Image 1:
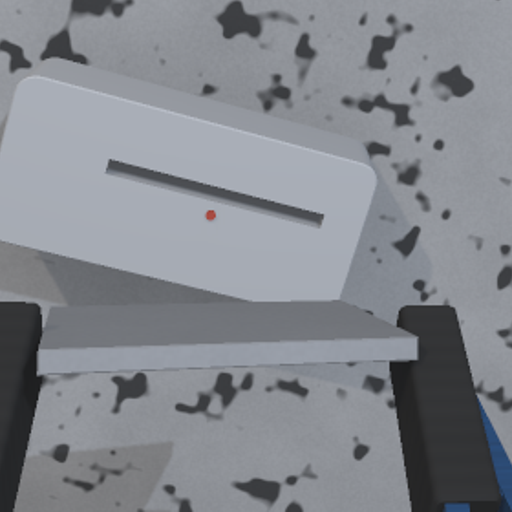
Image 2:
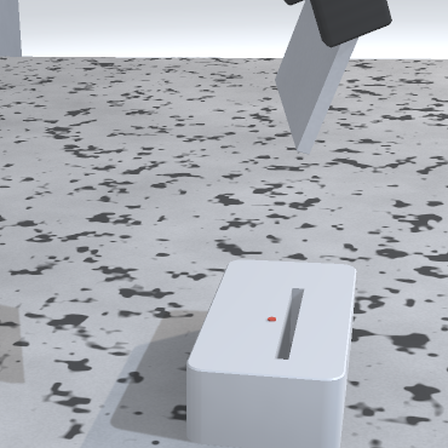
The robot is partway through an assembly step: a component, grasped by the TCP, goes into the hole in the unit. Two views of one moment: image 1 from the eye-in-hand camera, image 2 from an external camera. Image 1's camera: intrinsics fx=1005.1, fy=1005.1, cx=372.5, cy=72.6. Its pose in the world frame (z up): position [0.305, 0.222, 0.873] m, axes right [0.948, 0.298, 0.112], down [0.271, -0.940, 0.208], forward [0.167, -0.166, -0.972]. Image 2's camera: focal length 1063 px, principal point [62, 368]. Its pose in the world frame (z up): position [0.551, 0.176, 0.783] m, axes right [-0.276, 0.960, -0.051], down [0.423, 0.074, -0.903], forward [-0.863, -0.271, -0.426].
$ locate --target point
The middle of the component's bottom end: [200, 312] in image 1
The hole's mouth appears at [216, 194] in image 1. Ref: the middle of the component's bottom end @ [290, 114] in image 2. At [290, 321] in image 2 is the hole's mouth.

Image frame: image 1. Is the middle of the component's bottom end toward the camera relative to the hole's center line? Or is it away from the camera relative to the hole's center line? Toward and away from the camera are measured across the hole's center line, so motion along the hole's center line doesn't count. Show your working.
Image 1: leading end at [200, 312], hole at [216, 194]
Image 2: leading end at [290, 114], hole at [290, 321]
Let g be the gap along the axis, d the offset away from image 1's camera, and s the offset to the right in image 1
s ≈ -0.2 mm
In image 1 it looks 17.6 mm out along the axis: 0.32 g + 0.95 d = 17.6
In image 2 it looks 44.7 mm out along the axis: 0.92 g - 0.03 d - 0.39 s = 44.7
Solving: g = 48.6 mm, d = 2.2 mm
Answer: away
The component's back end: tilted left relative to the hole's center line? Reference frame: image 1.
no
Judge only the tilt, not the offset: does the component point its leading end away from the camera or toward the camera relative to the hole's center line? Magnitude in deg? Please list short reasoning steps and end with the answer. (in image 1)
Leading end at [200, 312]
30 mm back along its center line: [227, 343]
If it were straight, that would be at [187, 421]
The difference has a component of 73.4 px toward the camera
At about 7.64 px/mm, that's 73.4 / 7.64 = 9.6 mm
Its back end leans asin(9.6 / 30) = 19° that way, so its leading end points away from the camera
Answer: 19 degrees away
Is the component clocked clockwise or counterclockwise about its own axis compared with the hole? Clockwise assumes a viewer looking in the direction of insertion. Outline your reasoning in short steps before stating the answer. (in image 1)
Across its leading end, its midline runs from [50, 316] to [340, 308]
Matched to the hole, that would run from [55, 280] to [336, 341]
So it's rolled about 13° counterclockwise
Answer: counterclockwise
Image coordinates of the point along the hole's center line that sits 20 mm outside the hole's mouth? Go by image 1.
[212, 231]
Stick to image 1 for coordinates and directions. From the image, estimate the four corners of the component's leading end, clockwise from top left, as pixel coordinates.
[50, 306], [340, 299], [340, 317], [49, 325]
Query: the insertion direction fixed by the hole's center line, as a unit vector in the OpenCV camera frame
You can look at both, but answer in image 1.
[-0.11, -0.21, 0.97]
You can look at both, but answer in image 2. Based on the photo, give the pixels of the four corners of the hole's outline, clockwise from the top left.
[292, 288], [304, 288], [288, 359], [274, 358]
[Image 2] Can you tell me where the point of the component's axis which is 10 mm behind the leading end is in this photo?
[307, 71]
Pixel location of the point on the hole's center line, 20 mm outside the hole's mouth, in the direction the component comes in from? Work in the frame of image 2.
[294, 240]
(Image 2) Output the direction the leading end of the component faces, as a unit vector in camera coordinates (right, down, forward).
[-0.26, 0.79, 0.55]
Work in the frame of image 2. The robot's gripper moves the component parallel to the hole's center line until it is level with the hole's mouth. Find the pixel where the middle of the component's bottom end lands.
[282, 320]
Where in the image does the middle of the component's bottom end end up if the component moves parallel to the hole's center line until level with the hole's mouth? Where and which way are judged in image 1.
[214, 203]
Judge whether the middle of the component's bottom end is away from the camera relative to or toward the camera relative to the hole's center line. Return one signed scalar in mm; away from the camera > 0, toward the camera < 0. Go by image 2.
0.1
